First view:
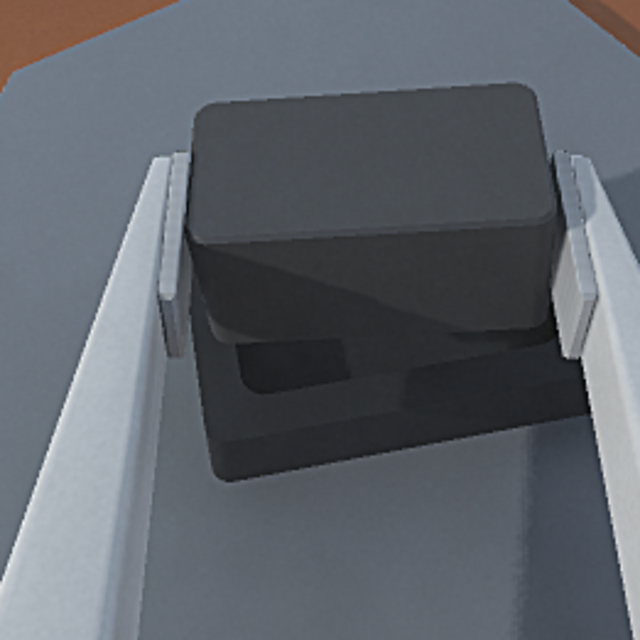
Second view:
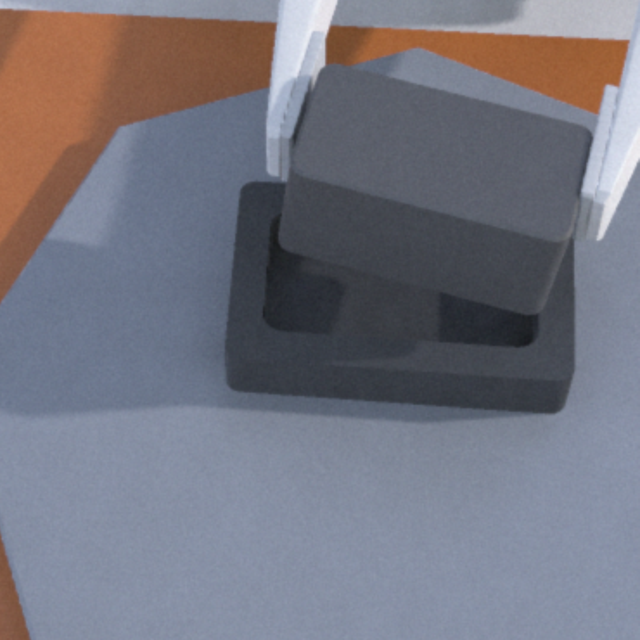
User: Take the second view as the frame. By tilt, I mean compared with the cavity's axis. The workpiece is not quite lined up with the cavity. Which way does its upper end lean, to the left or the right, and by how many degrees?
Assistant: To the right, 4°
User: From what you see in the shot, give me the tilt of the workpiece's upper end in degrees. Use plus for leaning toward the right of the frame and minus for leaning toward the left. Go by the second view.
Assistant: 4°
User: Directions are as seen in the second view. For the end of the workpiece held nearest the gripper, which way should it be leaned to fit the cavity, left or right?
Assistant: left
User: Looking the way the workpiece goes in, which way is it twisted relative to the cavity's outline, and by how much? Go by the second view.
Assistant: Clockwise, 11°
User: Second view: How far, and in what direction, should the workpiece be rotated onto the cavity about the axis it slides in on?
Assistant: 11 degrees counterclockwise
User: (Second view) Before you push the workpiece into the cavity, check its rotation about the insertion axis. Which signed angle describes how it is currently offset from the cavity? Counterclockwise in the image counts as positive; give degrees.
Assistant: -11°
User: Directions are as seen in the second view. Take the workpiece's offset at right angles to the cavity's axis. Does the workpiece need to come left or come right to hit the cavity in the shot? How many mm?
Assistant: Left, 2.1 mm
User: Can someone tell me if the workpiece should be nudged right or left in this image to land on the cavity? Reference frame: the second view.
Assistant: It should be nudged left.
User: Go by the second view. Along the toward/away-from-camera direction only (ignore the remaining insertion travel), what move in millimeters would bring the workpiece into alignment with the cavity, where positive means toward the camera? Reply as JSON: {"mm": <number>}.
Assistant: {"mm": 2.5}
